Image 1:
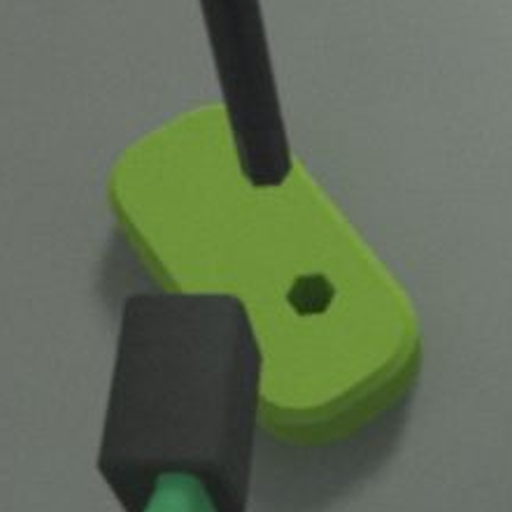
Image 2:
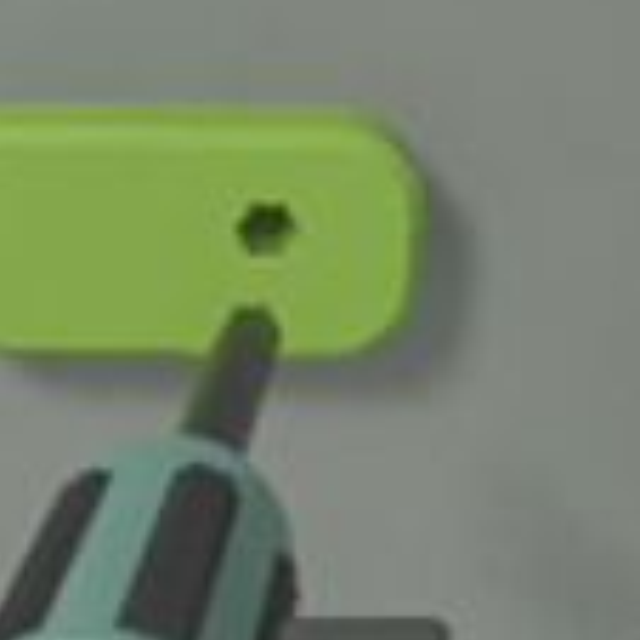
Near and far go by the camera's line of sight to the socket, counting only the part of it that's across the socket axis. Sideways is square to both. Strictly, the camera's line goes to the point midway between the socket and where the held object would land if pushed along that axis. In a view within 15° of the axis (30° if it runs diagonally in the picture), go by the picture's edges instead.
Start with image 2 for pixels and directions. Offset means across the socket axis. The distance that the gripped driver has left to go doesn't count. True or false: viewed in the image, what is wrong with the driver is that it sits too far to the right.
False
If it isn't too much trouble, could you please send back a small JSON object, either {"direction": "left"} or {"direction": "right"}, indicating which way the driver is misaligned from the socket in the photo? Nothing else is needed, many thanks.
{"direction": "left"}
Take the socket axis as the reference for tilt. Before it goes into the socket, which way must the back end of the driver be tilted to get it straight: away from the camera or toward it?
The back end must be tilted 7° away from the camera.
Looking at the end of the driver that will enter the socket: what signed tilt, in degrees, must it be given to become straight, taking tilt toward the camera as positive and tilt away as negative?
7°
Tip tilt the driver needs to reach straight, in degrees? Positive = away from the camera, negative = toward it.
-7°
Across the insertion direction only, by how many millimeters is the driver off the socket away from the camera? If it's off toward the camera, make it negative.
-1.0 mm
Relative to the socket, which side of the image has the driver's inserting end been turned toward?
Right
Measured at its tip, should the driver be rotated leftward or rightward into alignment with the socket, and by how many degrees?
Leftward, 6°
